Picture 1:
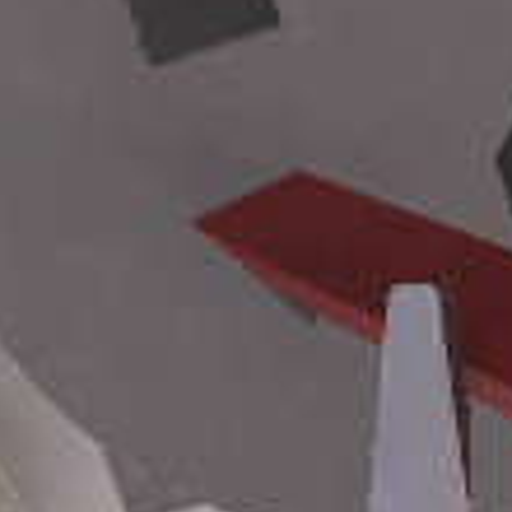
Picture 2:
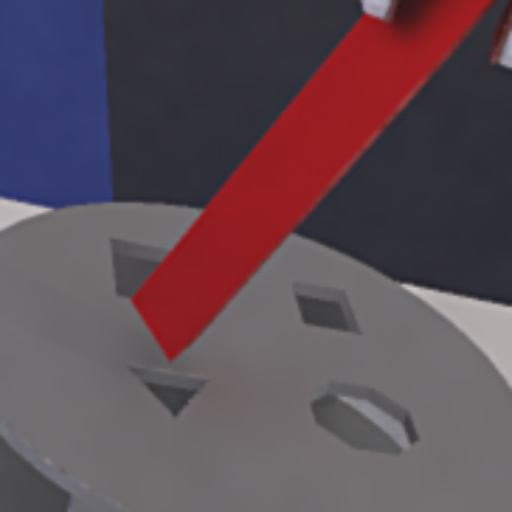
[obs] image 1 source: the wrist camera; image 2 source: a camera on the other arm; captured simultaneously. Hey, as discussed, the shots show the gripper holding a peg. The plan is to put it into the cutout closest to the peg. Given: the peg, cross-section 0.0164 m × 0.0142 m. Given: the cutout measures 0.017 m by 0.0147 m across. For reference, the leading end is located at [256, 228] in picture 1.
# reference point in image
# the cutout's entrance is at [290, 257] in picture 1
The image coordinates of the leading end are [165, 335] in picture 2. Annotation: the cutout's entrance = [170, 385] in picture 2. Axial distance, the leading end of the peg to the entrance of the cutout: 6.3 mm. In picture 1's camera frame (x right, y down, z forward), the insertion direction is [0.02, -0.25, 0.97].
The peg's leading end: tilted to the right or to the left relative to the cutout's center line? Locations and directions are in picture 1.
left

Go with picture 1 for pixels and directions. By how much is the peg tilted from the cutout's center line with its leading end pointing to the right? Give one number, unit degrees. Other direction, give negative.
-23

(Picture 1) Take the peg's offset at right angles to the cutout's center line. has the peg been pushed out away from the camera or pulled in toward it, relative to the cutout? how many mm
pulled in toward the camera, 5.9 mm

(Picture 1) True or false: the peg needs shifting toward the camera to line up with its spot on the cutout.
False

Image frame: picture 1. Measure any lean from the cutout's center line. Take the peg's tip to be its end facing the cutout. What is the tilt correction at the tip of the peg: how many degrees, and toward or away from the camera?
11° toward the camera

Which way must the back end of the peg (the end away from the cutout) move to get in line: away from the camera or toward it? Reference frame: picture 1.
Away from the camera
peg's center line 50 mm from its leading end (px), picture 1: [427, 310]
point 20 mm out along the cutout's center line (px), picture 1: [286, 314]
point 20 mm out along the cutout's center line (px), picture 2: [196, 294]
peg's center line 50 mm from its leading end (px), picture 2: [346, 125]
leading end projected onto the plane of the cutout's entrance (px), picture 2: [157, 362]
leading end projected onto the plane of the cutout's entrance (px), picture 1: [258, 212]

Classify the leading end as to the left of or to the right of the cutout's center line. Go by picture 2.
left
